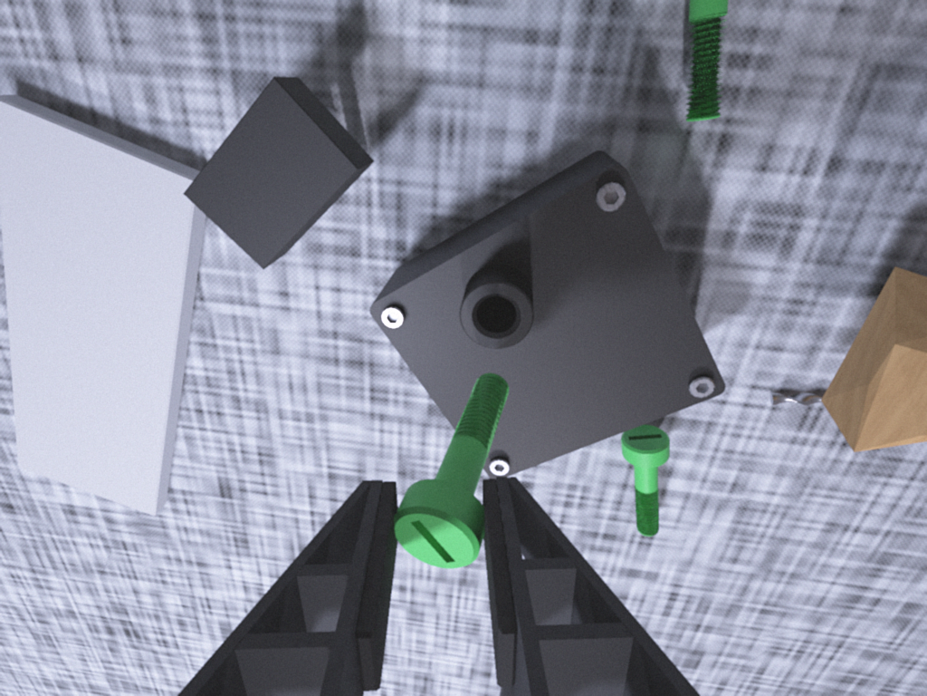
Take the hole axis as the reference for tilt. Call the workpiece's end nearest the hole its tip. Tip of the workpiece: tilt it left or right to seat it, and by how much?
Left by 10°
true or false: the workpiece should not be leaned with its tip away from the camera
false
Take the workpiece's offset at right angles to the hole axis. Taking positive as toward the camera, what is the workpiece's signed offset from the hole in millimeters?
-14 mm
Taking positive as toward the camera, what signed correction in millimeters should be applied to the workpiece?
+14 mm
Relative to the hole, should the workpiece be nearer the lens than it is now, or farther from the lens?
Nearer
